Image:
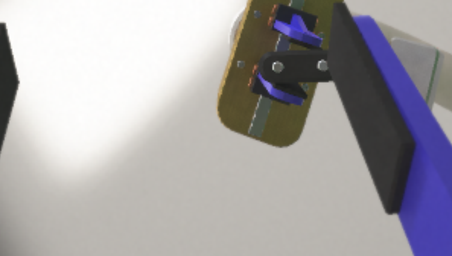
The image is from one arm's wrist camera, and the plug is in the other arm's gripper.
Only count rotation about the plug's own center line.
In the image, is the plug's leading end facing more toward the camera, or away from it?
Toward
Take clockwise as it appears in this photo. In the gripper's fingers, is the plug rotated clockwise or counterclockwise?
Counterclockwise
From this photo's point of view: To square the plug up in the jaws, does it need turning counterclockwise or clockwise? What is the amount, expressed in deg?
Clockwise, 22 deg
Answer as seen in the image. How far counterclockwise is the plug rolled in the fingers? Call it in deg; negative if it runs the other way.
22
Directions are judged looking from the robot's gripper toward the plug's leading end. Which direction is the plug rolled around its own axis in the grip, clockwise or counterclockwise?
Clockwise
